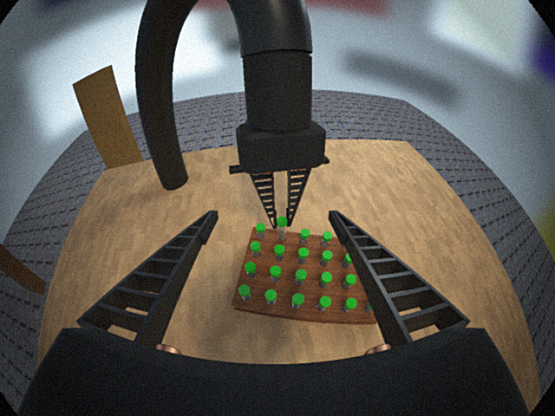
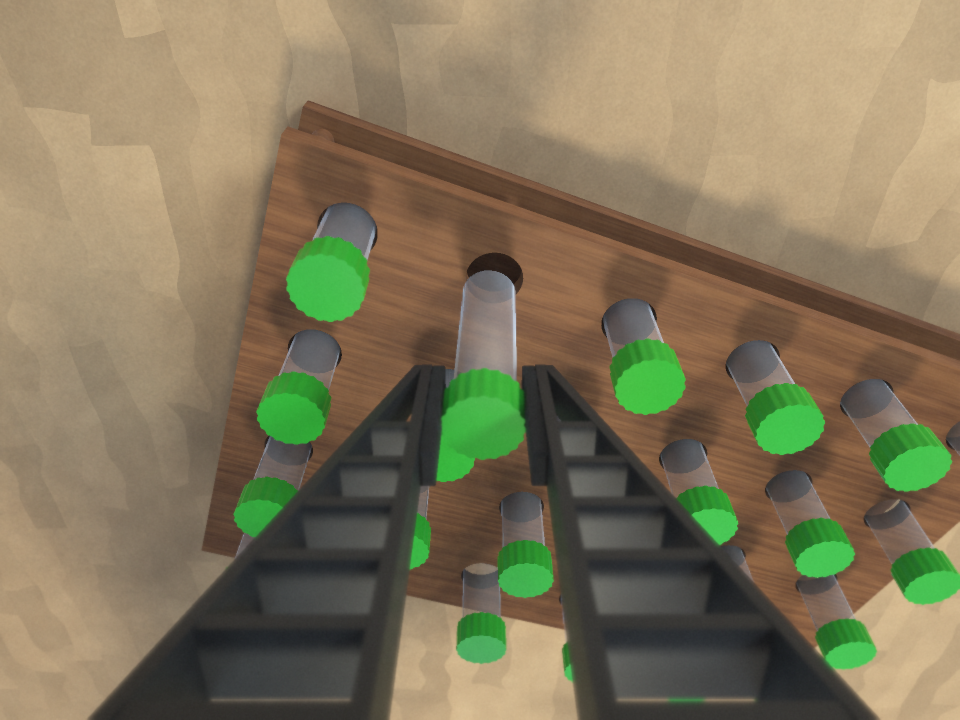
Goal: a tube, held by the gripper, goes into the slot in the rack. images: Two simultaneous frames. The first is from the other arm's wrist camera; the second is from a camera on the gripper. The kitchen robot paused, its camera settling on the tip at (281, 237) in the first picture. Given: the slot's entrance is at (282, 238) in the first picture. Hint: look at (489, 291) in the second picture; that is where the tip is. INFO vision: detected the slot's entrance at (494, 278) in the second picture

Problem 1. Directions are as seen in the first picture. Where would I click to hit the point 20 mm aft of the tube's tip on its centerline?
(281, 229)

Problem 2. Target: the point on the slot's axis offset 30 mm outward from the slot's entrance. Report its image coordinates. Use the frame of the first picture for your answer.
(282, 226)

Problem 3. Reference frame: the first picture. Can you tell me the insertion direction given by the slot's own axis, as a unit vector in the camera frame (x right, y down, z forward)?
[0.00, 0.67, 0.74]

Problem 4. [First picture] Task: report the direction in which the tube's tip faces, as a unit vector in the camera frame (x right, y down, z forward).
[0.03, 0.66, 0.75]

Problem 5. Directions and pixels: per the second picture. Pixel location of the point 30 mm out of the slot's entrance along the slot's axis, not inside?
(496, 359)

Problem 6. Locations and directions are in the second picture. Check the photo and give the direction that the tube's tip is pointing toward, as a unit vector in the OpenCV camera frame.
[0.03, -0.60, 0.80]

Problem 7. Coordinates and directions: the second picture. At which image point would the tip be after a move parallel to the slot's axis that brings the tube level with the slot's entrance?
(489, 280)

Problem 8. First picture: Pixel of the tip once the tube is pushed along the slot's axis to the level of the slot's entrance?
(281, 239)

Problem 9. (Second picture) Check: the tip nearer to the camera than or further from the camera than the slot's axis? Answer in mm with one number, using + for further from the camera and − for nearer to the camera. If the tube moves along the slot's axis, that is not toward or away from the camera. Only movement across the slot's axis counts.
0.5

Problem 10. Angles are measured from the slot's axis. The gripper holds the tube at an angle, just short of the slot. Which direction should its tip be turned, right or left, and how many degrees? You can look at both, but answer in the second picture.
Left, 2 degrees
